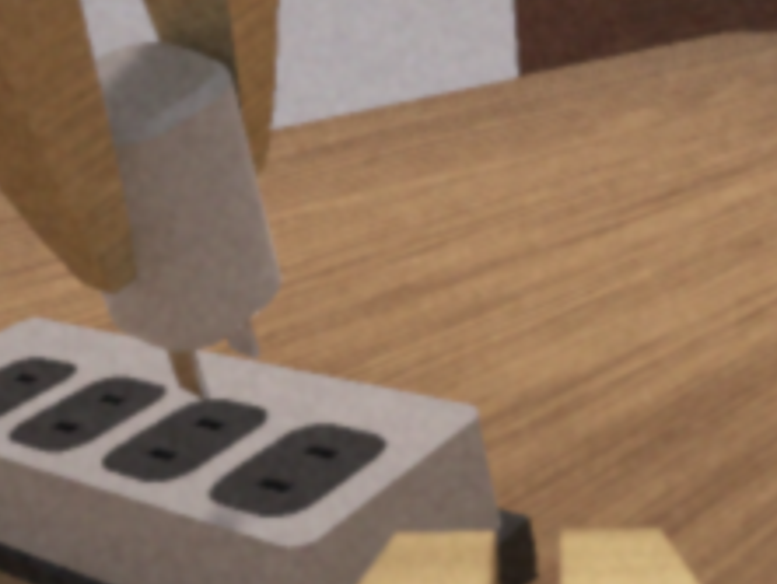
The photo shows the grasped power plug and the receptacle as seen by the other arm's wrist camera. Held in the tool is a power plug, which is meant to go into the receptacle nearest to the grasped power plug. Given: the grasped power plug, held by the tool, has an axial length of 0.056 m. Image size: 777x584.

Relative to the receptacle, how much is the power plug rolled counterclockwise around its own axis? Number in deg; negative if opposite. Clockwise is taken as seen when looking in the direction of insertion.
-1
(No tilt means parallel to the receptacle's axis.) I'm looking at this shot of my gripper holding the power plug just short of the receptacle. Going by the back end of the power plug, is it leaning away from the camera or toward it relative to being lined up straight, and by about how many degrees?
Toward the camera, 15°
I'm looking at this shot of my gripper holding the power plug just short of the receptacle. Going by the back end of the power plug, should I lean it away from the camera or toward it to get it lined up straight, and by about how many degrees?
Away from the camera, 15°
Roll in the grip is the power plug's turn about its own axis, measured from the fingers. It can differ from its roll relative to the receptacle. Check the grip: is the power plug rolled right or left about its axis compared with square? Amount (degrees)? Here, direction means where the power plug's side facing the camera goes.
6° left
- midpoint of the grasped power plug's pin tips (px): (220, 372)
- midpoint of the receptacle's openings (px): (298, 467)
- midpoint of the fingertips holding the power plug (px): (180, 229)
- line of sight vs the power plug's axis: 52°
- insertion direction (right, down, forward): [0.17, 0.84, 0.52]
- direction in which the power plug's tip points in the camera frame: [0.09, 0.69, 0.72]
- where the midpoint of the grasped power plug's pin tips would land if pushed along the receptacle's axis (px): (253, 478)
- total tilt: 15°
